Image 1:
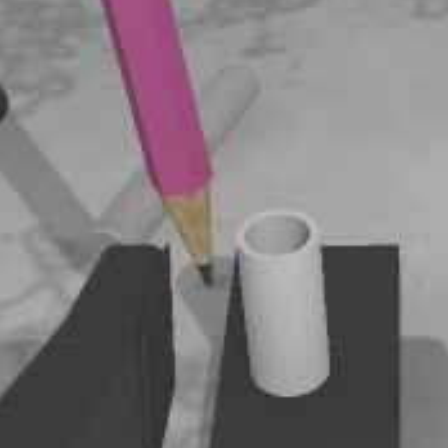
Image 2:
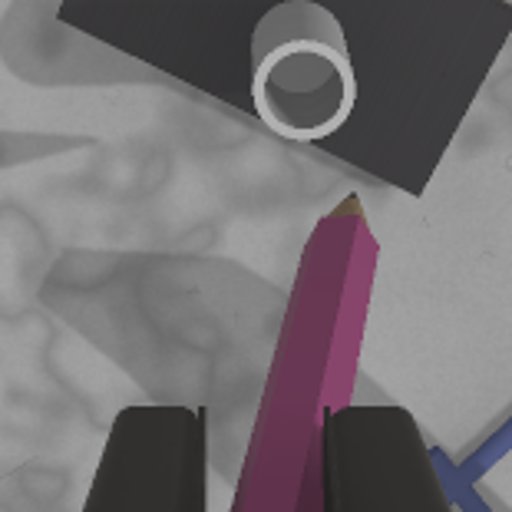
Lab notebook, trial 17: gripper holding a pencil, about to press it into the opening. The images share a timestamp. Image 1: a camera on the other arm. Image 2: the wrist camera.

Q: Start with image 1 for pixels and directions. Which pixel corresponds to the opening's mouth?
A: [277, 234]

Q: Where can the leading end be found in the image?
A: [209, 285]

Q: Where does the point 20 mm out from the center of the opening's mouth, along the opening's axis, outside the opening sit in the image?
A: [268, 133]

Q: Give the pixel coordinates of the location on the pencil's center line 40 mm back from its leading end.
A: [151, 60]

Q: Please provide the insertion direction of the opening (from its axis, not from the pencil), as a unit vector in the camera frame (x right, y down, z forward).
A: [0.05, 0.83, 0.56]

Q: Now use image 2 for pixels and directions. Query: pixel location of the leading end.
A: [353, 195]

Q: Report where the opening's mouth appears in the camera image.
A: [304, 90]

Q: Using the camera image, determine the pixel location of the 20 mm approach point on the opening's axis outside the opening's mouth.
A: [309, 126]

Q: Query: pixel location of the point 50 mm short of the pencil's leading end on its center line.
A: [319, 342]

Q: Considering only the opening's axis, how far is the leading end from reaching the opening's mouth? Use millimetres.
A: 0.2 mm

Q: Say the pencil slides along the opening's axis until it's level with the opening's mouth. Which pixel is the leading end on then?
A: [353, 195]

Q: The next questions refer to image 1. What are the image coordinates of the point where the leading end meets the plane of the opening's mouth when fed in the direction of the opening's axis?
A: [209, 286]

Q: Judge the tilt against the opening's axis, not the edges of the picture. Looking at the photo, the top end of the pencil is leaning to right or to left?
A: left

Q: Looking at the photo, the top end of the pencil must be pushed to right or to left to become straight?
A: right

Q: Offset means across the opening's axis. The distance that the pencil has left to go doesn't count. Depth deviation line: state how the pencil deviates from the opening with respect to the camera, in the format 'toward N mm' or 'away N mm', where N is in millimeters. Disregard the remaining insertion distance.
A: toward 10.9 mm

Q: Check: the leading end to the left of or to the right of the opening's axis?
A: left

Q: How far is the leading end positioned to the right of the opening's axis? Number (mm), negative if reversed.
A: -11.5

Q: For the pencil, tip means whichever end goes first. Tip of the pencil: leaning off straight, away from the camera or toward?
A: Toward

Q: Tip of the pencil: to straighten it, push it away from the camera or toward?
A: Away

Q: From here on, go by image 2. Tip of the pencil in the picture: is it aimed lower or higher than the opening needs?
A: higher

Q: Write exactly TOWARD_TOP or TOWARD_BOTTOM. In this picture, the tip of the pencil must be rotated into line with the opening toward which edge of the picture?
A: TOWARD_BOTTOM

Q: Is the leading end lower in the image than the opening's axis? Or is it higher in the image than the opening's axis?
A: lower
